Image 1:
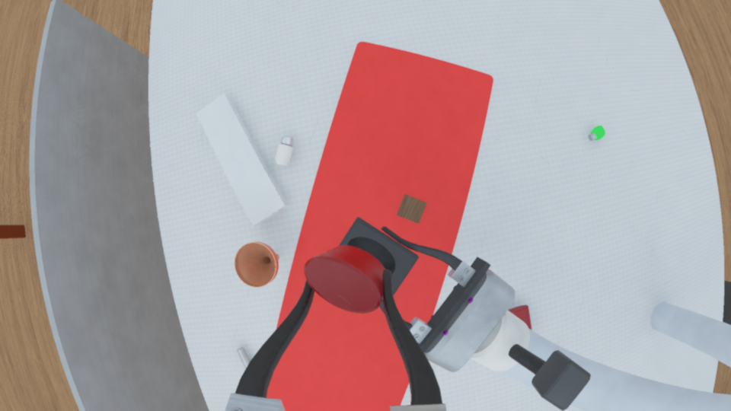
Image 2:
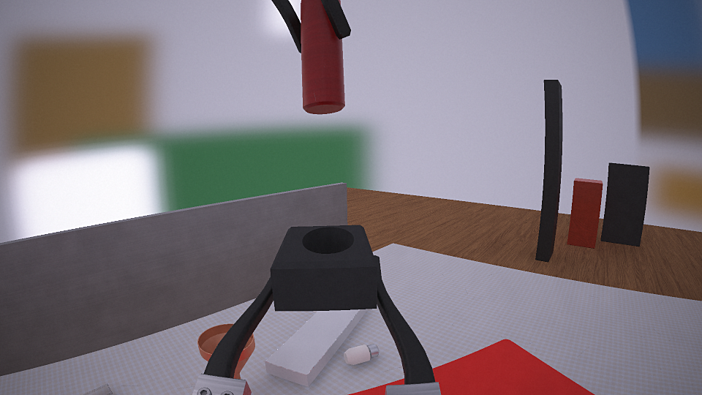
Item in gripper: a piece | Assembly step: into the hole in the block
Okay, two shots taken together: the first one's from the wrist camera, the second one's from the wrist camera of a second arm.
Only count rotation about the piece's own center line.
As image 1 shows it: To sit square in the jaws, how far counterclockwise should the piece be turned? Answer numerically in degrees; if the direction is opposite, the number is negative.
28
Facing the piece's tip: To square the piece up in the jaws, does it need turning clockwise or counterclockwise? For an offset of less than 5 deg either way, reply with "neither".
clockwise
